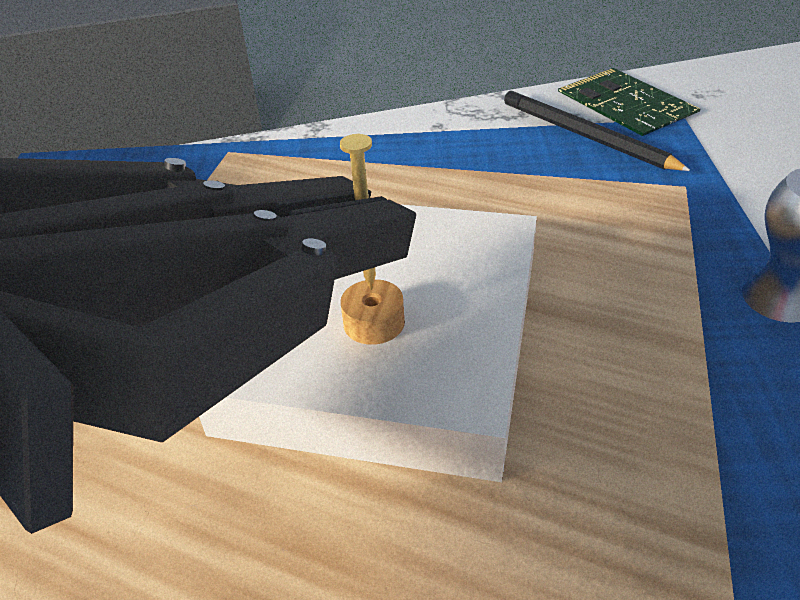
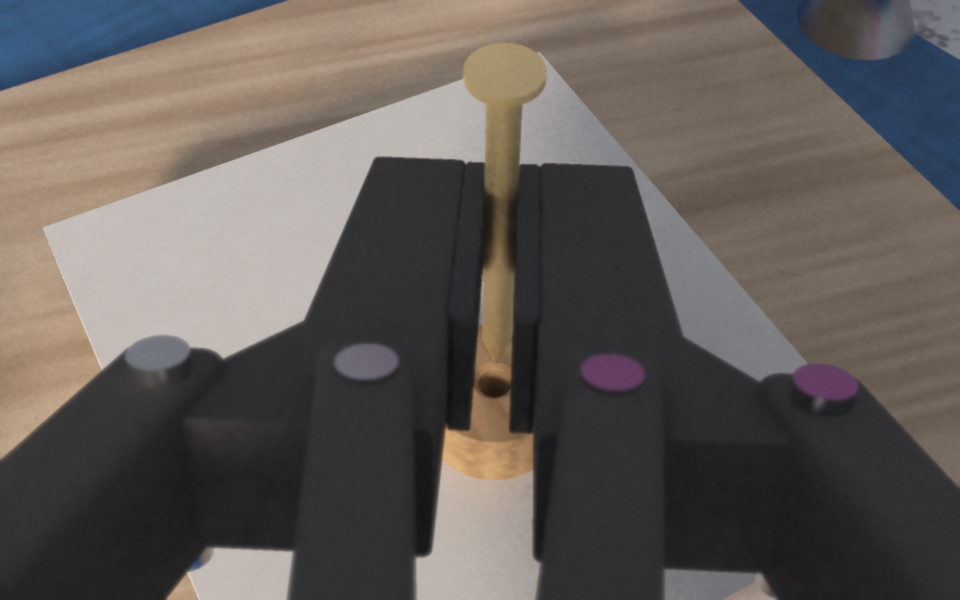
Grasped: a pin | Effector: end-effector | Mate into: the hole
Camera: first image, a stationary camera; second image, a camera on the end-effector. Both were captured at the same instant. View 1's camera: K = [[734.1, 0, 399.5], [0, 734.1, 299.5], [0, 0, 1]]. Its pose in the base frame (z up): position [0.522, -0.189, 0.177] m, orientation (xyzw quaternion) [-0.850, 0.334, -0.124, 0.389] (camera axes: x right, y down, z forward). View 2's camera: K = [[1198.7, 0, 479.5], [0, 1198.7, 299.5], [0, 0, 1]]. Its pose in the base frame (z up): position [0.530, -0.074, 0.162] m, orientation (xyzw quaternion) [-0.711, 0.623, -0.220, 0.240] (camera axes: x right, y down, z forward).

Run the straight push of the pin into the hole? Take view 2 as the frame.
Yes. It's lined up and straight, so guide it straight in.
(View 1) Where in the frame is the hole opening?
(371, 299)
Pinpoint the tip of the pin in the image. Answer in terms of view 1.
(371, 289)
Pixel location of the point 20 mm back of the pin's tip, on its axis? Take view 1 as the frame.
(365, 230)
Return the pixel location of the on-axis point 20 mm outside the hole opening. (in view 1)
(366, 242)
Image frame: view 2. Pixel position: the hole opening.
(494, 380)
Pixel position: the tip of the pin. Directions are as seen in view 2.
(496, 362)
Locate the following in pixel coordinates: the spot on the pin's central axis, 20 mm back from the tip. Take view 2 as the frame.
(499, 253)
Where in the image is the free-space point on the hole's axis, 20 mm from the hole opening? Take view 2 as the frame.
(499, 276)
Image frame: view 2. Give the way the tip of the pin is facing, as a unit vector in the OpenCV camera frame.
[-0.01, 0.62, 0.79]
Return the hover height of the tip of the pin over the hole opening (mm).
3.7
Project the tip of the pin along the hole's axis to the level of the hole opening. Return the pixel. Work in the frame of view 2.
(495, 379)
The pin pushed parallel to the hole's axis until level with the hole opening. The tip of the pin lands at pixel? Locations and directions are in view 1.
(372, 299)
